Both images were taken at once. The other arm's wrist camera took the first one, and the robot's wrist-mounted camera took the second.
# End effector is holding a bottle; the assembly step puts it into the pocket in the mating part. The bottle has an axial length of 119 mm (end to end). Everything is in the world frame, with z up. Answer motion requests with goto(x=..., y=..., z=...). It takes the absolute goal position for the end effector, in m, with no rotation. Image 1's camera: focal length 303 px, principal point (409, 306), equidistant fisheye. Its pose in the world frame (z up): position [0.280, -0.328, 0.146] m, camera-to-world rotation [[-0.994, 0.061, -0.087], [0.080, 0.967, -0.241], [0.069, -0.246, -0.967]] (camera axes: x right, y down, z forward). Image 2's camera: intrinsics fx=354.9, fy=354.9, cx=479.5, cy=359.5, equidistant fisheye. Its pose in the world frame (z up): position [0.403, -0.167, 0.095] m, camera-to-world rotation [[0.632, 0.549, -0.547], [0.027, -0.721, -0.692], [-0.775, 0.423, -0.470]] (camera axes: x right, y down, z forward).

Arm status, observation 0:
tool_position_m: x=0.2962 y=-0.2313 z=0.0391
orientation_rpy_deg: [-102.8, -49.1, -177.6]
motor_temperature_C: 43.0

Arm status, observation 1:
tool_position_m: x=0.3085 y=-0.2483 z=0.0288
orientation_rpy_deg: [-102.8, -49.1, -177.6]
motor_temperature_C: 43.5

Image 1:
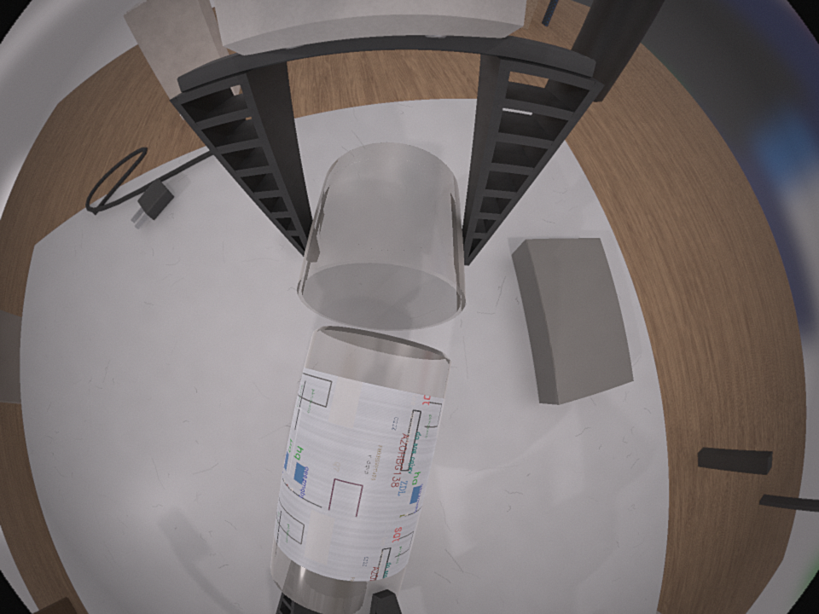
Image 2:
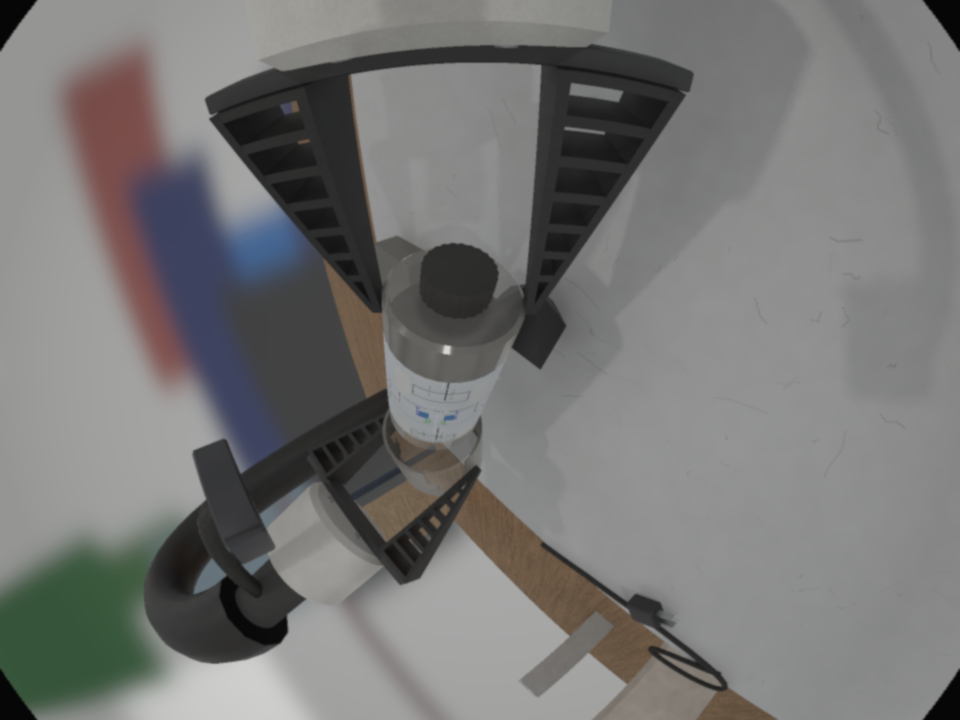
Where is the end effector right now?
x=0.3085 y=-0.2483 z=0.0288
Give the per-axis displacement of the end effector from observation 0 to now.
x=0.0123 y=-0.0170 z=-0.0103
